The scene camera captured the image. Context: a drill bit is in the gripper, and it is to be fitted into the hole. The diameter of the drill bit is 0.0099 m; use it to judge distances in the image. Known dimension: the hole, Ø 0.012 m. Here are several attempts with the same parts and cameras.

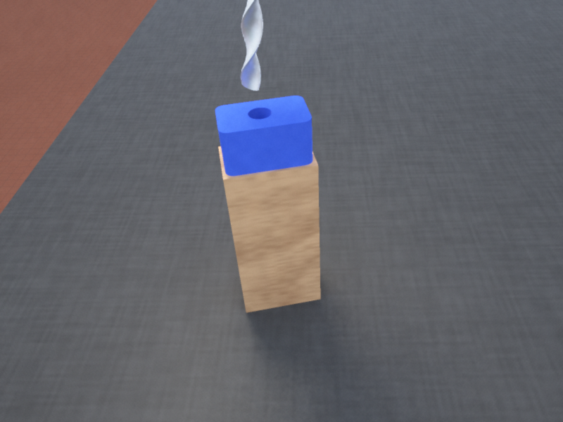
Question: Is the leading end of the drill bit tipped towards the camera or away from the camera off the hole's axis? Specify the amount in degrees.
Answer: 4 deg away
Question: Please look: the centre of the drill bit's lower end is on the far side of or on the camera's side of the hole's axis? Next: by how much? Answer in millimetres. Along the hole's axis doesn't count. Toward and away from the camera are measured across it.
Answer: 2.7 mm to the far side
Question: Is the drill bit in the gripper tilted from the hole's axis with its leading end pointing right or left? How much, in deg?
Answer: 7 deg left
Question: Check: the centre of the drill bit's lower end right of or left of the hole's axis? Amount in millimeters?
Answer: 3.2 mm left
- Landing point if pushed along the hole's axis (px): x=253, y=111
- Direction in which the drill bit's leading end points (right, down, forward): [-0.08, 0.73, 0.68]
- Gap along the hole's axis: 13.4 mm

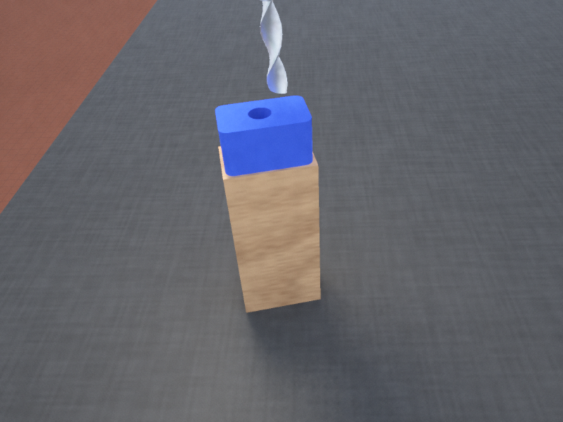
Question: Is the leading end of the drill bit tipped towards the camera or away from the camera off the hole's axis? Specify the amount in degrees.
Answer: 3 deg away
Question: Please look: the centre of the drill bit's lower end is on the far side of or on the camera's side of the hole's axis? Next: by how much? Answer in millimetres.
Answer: 0.4 mm to the far side
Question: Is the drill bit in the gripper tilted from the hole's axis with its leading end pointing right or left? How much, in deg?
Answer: 2 deg right
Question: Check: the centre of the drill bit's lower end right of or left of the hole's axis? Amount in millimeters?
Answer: 10.0 mm right
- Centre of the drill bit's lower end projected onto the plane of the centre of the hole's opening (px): x=279, y=111
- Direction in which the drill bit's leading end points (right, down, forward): [0.09, 0.73, 0.68]
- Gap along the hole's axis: 11.2 mm

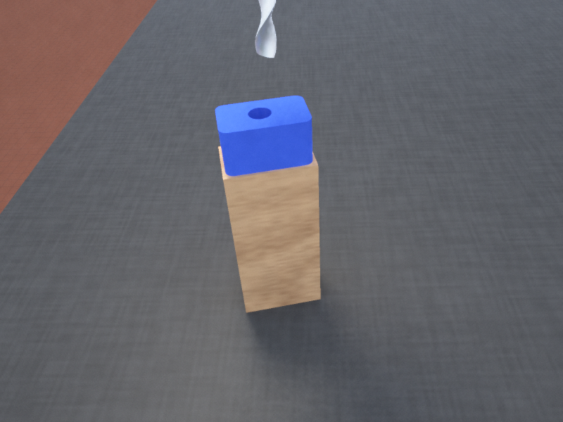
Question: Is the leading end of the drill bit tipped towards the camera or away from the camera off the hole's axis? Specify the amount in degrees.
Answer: 1 deg towards
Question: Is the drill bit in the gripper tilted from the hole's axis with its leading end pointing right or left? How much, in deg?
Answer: 6 deg left
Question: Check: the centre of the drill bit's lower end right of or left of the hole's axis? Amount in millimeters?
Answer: 5.4 mm right
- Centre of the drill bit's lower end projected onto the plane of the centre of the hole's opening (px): x=270, y=112
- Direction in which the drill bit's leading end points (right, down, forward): [-0.05, 0.79, 0.62]
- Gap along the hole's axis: 29.8 mm

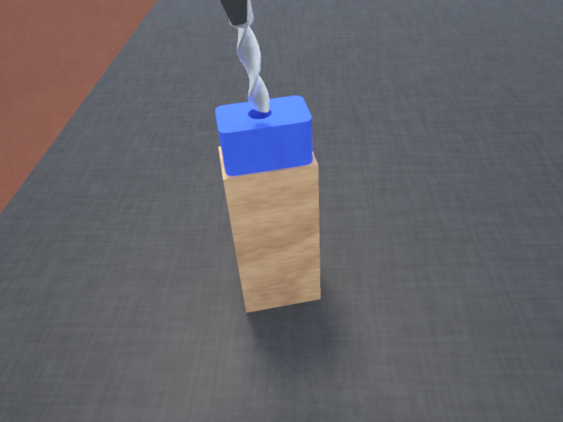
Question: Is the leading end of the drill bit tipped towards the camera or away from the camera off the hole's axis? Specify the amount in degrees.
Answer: 11 deg away
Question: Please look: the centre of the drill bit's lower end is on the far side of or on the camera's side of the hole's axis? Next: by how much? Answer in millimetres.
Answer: 9.6 mm to the camera's side
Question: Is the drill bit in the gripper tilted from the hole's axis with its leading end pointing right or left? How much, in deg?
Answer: 5 deg right
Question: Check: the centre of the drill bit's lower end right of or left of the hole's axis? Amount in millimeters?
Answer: 0.7 mm right
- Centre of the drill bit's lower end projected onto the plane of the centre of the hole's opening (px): x=262, y=122
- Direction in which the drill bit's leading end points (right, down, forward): [0.12, 0.62, 0.78]
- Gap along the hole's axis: 7.7 mm

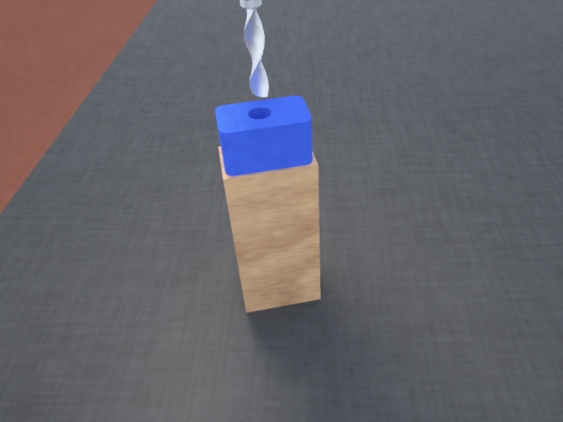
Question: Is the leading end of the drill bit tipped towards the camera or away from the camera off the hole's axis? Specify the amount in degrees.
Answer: 0 deg
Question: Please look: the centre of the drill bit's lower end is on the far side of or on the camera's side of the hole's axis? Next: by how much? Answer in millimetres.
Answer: 14.4 mm to the far side
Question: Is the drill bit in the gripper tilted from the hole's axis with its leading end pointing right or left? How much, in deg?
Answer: 0 deg
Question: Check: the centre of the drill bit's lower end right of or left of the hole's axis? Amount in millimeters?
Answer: 1.0 mm right
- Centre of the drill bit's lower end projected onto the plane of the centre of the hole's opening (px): x=260, y=99
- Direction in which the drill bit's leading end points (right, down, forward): [0.05, 0.76, 0.64]
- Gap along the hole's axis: 3.0 mm

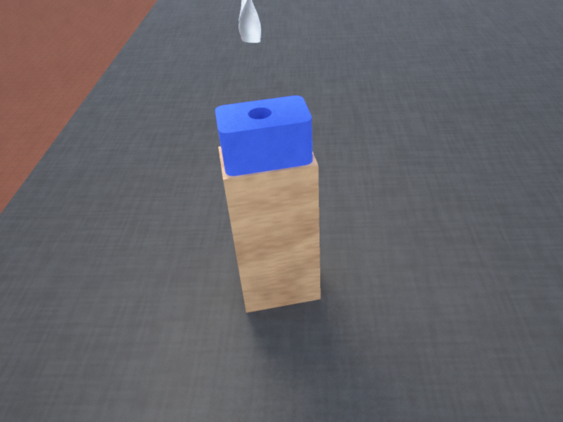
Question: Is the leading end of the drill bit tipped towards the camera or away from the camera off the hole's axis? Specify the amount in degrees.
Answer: 8 deg towards
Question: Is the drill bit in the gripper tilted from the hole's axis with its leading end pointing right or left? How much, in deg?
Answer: 1 deg right
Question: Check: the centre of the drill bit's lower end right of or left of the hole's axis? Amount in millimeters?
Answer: 0.5 mm left
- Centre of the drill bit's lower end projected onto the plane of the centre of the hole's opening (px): x=258, y=113
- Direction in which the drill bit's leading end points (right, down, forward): [0.08, 0.84, 0.53]
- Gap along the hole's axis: 36.5 mm

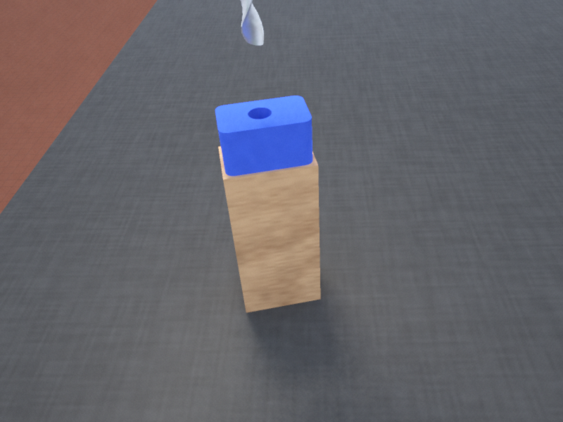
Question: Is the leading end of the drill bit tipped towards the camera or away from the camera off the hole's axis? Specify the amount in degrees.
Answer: 11 deg away
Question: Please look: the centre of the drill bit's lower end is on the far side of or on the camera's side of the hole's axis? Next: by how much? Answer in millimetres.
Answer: 2.1 mm to the far side
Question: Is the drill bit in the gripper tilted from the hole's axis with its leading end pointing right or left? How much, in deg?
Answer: 5 deg right
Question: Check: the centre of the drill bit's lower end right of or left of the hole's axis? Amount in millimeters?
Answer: 1.0 mm right
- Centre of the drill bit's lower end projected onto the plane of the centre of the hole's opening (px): x=261, y=111
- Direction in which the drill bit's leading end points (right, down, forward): [0.12, 0.61, 0.78]
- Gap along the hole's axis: 35.3 mm

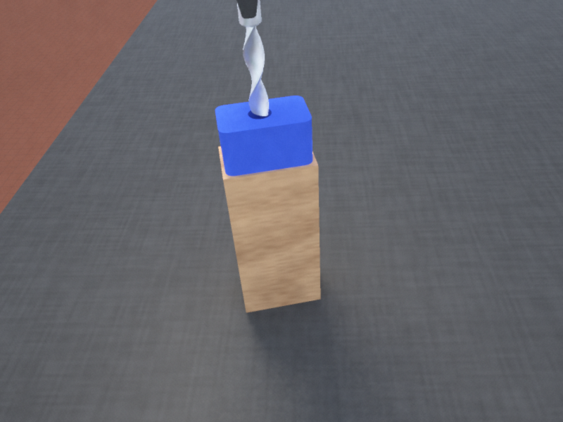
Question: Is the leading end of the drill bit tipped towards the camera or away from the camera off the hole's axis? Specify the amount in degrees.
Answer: 0 deg
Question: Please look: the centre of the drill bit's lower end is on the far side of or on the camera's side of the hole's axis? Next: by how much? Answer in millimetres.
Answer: 0.0 mm
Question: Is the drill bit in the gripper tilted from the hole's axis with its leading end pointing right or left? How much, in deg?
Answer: 0 deg
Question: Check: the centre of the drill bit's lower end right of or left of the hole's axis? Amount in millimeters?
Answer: 0.0 mm
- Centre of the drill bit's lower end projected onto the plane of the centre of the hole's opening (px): x=259, y=113
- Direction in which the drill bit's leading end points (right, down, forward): [0.05, 0.76, 0.64]
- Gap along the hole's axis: 0.2 mm
